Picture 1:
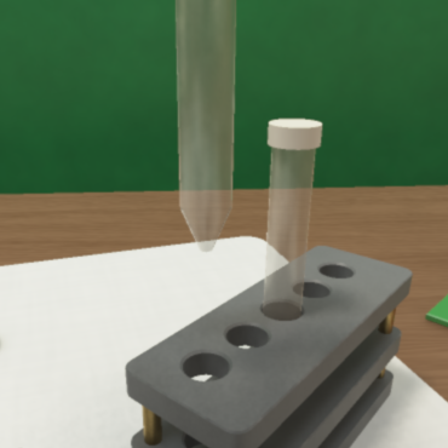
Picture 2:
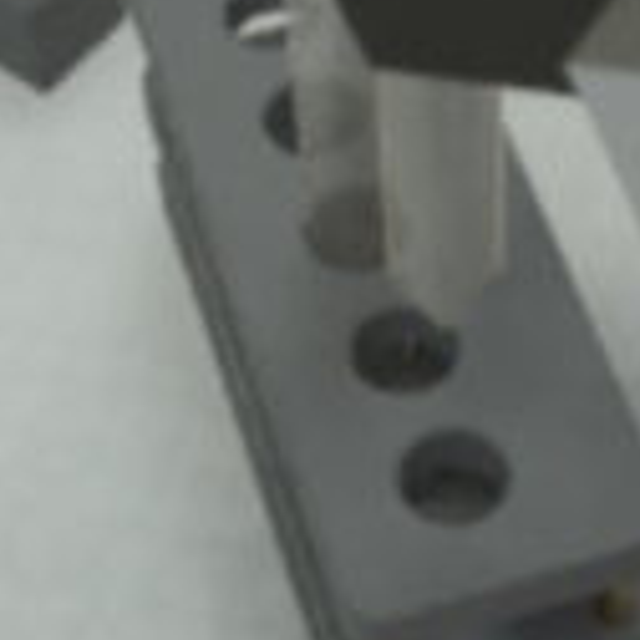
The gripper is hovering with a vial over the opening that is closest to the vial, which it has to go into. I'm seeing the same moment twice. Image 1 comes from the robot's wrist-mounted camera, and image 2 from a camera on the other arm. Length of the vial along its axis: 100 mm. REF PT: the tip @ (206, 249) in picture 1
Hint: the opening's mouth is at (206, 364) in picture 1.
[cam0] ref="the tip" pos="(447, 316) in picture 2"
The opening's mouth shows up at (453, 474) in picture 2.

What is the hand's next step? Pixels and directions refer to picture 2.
It's lined up and straight, so guide it straight in.
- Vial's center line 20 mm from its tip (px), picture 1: (206, 162)
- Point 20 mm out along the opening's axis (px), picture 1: (206, 294)
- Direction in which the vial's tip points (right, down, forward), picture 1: [0.00, 0.91, 0.41]
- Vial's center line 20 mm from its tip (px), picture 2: (443, 200)
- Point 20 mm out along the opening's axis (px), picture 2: (449, 377)
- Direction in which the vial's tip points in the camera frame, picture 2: [0.07, 0.59, 0.80]
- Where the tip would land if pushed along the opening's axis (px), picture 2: (452, 475)
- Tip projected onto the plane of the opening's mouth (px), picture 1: (206, 364)
